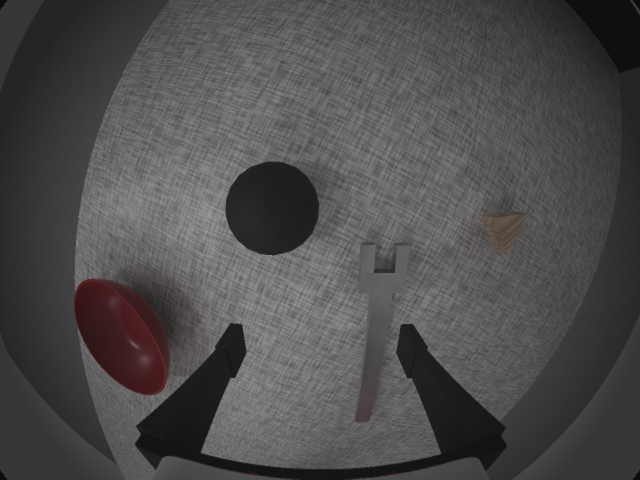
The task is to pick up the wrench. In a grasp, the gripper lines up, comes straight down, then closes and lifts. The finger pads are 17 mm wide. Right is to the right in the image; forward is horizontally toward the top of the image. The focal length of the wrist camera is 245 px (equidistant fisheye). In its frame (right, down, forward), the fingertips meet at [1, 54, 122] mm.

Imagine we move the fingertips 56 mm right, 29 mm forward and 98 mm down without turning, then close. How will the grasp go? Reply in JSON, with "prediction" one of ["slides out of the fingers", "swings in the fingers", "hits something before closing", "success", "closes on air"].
{"prediction": "swings in the fingers"}

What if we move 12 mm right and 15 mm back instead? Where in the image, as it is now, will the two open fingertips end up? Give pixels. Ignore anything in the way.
[268, 361] and [413, 357]

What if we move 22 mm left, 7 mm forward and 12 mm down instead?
[214, 315] and [356, 320]

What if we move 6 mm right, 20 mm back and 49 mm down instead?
[273, 325] and [384, 325]

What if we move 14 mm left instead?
[221, 336] and [373, 341]

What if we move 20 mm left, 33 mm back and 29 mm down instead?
[235, 352] and [352, 356]

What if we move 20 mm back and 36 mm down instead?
[261, 334] and [380, 334]

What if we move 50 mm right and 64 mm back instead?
[332, 415] and [447, 402]
